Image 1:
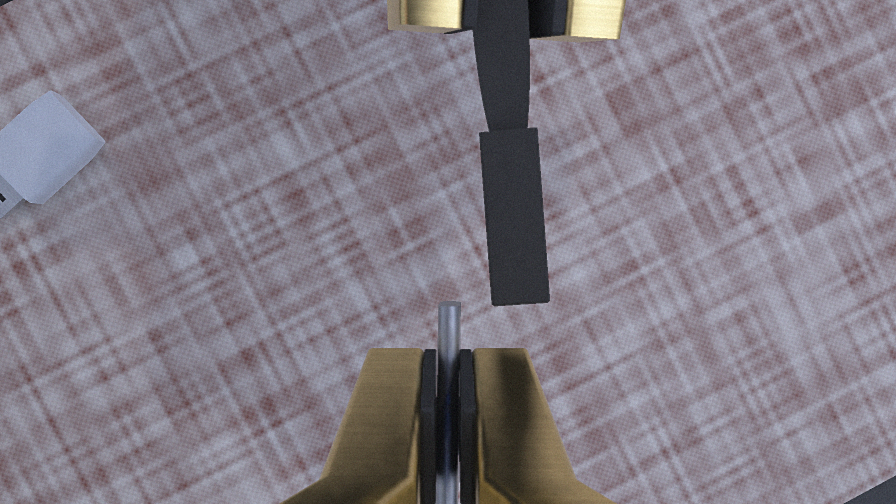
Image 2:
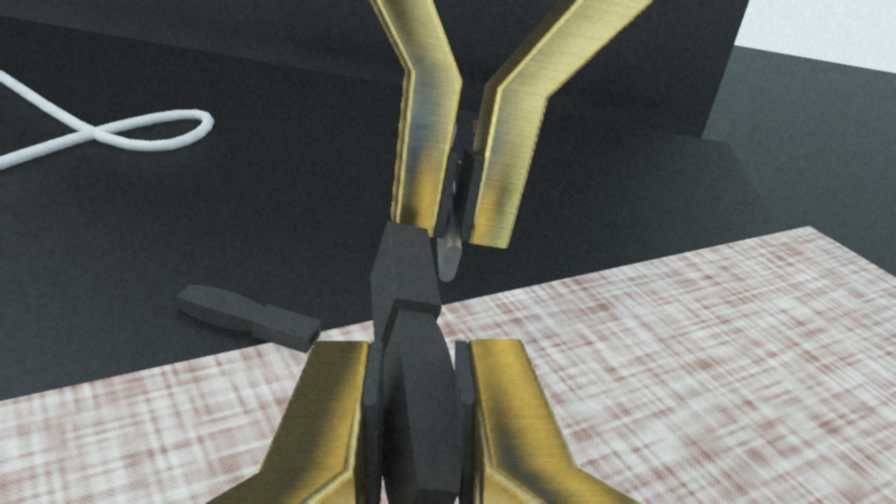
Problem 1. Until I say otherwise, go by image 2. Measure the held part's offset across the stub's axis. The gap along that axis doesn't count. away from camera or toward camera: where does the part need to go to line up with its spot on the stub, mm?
away from camera, 2.9 mm

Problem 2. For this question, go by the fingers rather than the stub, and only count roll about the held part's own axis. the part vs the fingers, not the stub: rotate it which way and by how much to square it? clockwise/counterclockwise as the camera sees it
counterclockwise, 16°

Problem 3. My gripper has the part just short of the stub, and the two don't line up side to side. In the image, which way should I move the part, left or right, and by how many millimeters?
Right, 9.3 mm

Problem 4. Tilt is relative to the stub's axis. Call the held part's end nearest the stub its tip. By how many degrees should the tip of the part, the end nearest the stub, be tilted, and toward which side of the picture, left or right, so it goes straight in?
5° to the right

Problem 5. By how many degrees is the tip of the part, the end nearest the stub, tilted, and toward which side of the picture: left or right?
5° to the left

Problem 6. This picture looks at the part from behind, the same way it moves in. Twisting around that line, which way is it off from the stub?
Clockwise.

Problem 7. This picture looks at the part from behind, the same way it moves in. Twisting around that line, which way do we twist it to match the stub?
Counterclockwise.

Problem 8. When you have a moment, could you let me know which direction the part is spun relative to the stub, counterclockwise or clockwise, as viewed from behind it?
Clockwise

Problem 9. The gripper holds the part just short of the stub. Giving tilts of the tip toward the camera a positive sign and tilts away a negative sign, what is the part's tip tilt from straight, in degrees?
+2°
